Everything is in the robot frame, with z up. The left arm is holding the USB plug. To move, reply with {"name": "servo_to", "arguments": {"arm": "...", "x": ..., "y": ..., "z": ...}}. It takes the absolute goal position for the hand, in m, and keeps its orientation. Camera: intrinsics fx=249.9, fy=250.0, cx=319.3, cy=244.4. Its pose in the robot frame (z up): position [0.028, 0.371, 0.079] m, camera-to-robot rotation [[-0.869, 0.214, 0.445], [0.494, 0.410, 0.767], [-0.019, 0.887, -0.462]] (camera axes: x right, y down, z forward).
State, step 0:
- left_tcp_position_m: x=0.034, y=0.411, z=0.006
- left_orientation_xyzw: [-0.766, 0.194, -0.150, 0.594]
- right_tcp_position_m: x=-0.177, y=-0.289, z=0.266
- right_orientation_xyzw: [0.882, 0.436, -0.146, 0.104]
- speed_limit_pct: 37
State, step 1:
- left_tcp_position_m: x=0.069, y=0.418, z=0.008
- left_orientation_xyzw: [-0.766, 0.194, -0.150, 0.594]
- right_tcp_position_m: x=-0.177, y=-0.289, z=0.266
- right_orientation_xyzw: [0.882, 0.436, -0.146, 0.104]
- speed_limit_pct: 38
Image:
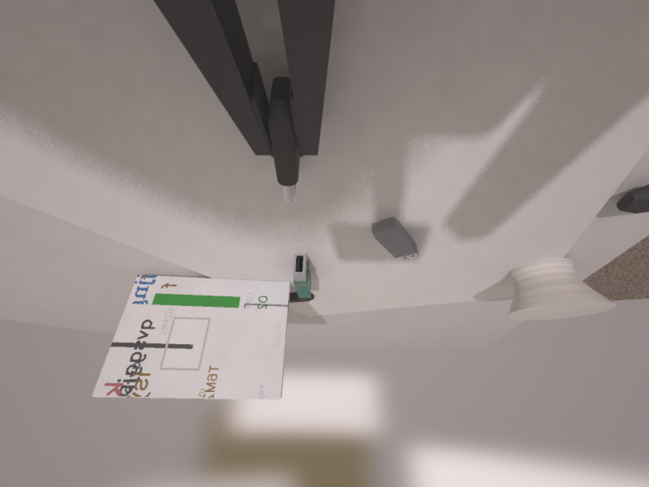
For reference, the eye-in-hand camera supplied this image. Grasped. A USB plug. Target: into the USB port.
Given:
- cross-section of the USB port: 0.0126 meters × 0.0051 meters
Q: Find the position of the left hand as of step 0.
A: x=0.034, y=0.411, z=0.006

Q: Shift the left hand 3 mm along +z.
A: {"name": "servo_to", "arguments": {"arm": "left", "x": 0.069, "y": 0.418, "z": 0.011}}

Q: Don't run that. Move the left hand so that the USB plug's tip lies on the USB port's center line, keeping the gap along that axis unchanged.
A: {"name": "servo_to", "arguments": {"arm": "left", "x": 0.072, "y": 0.416, "z": 0.008}}
